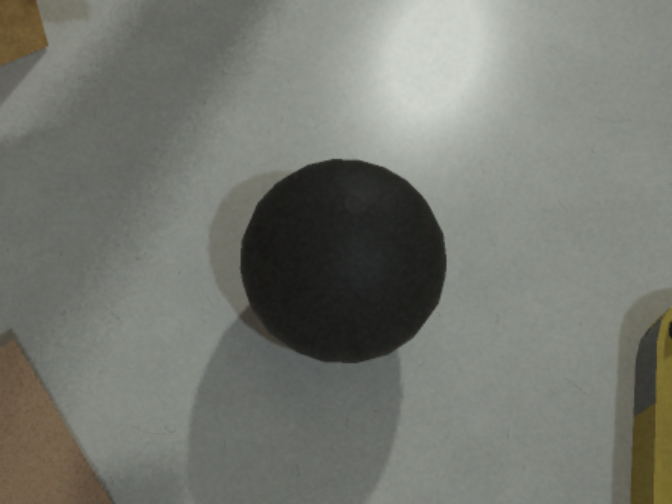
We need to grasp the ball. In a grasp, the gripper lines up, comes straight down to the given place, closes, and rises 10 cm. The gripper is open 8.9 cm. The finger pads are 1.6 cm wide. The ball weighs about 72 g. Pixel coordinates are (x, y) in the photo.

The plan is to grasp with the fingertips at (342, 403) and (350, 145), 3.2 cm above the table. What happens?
It's held firmly, and lifts cleanly.
